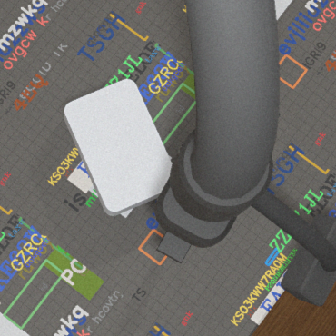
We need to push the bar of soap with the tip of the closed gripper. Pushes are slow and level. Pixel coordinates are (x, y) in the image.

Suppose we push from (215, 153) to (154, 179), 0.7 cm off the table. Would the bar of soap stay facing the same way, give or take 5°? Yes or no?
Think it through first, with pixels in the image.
In the image, it goes mostly left.
The center of mass is at (119, 147).
The push's line passes below the center of mass.
Pushing left, below the center of mass, turns it clockwise.
Answer: No
